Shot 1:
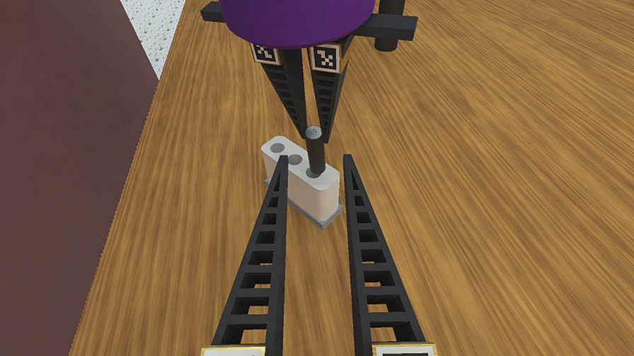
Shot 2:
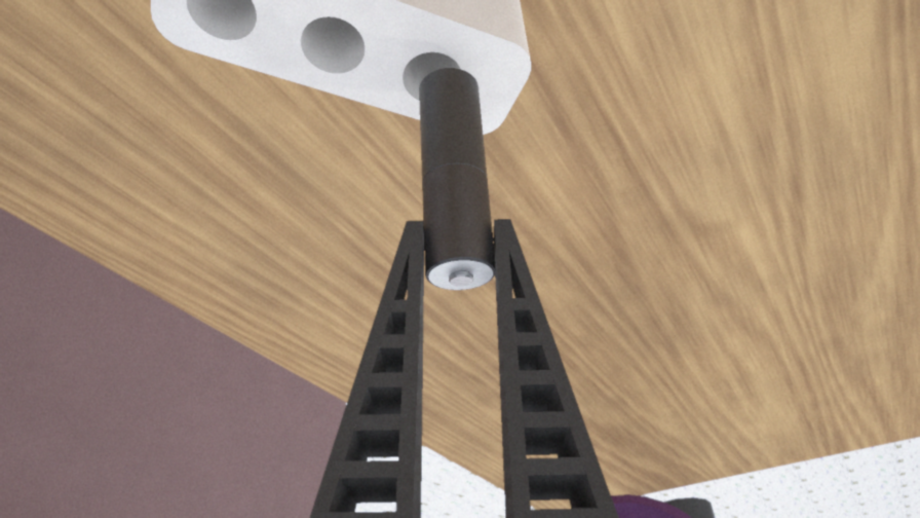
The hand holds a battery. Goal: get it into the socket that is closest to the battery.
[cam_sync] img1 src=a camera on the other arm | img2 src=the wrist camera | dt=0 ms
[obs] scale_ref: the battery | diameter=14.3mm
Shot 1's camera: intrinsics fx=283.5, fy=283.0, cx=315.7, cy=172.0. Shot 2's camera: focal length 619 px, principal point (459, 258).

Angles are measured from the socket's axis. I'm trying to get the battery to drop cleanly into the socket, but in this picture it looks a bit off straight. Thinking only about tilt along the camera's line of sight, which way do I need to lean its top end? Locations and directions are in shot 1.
Away from the camera
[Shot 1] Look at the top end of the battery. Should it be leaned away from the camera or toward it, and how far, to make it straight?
Away from the camera, 10 degrees
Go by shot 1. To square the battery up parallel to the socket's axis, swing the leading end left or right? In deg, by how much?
Left, 3°
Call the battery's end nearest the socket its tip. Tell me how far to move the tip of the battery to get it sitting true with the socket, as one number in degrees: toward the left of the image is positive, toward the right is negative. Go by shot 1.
3°
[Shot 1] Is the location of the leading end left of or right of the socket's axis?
Right
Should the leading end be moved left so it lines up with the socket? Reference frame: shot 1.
Yes
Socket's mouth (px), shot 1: (313, 172)
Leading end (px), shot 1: (317, 167)
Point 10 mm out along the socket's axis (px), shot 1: (313, 164)
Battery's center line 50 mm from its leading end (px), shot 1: (313, 132)
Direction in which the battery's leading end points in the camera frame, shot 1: [0.07, 0.52, 0.85]
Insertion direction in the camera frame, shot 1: [0.03, 0.67, 0.74]
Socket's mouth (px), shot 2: (432, 78)
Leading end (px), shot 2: (448, 88)
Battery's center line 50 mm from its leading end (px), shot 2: (460, 275)
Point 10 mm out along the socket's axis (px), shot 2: (433, 104)
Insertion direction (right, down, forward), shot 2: [-0.03, -0.78, 0.63]
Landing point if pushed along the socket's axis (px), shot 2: (448, 73)
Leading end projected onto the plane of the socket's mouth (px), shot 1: (318, 172)
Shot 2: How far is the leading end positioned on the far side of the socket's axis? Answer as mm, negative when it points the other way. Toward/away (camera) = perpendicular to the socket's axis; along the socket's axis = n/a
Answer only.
-1
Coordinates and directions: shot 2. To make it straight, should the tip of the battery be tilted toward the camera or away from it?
The tip should be tilted 11° away from the camera.
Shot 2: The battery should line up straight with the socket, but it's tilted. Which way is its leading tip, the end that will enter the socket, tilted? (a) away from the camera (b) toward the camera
b
